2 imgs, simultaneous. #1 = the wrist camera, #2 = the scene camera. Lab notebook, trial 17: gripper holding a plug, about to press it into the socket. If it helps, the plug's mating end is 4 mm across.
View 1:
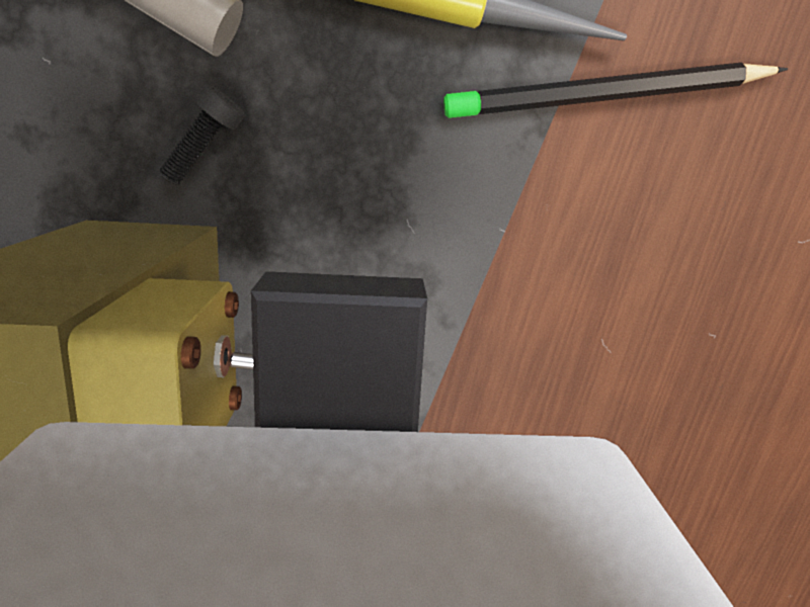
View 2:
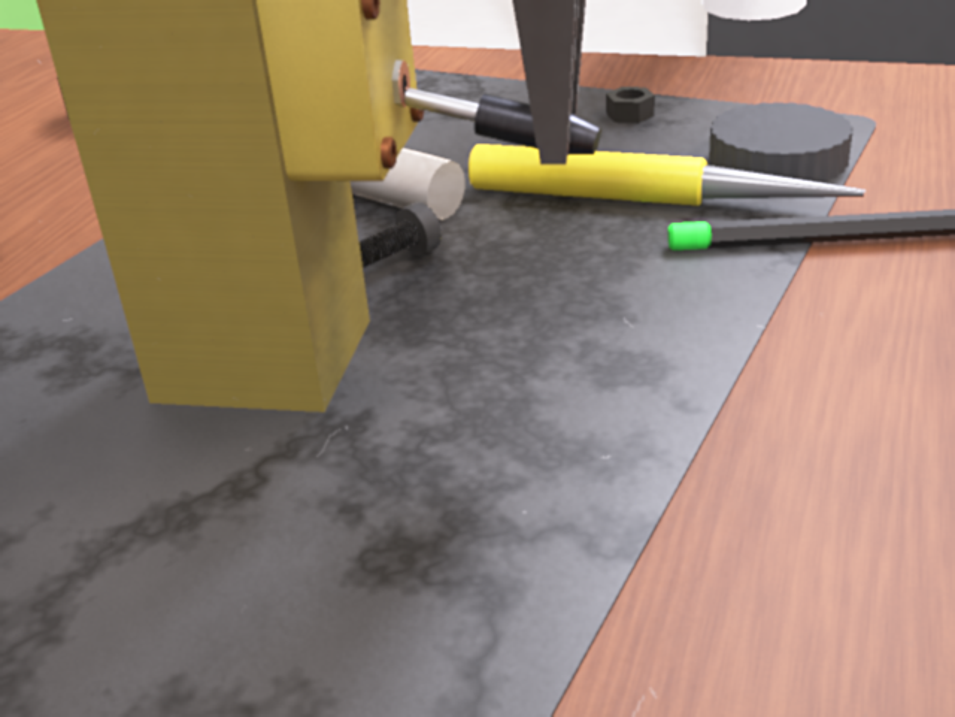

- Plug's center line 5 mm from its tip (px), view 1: (250, 361)
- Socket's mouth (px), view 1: (225, 356)
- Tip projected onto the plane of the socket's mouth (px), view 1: (228, 359)
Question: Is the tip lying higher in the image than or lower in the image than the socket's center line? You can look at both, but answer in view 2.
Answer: Lower
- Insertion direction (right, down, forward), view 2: [-0.98, -0.04, 0.19]
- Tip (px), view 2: (405, 96)
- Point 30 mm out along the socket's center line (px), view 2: (537, 83)
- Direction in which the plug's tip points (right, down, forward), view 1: [-0.95, -0.15, -0.26]
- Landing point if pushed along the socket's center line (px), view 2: (403, 96)
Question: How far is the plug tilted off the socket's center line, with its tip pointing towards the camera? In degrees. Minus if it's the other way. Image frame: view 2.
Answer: -6
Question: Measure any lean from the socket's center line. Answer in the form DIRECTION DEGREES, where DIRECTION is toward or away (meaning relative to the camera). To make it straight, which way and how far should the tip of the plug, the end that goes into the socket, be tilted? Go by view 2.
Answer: toward 6
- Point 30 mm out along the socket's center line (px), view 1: (344, 360)
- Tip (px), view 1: (230, 359)
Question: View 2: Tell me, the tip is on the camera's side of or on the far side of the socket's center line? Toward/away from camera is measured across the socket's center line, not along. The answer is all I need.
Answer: Camera's side
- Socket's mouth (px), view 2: (404, 84)
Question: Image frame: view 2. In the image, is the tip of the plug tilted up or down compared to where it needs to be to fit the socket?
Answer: up
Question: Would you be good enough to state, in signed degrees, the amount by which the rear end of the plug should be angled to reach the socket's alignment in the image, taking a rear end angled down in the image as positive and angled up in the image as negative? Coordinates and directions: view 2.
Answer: -12°
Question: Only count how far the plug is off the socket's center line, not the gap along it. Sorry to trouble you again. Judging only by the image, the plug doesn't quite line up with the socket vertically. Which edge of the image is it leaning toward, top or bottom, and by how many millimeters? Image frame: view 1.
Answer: Bottom, 0.7 mm
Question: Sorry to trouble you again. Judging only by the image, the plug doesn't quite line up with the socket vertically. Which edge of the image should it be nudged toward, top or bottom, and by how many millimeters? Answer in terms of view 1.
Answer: Top, 0.7 mm
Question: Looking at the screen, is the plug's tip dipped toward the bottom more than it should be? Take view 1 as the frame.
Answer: No
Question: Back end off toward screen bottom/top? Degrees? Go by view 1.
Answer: Toward screen bottom, 5°
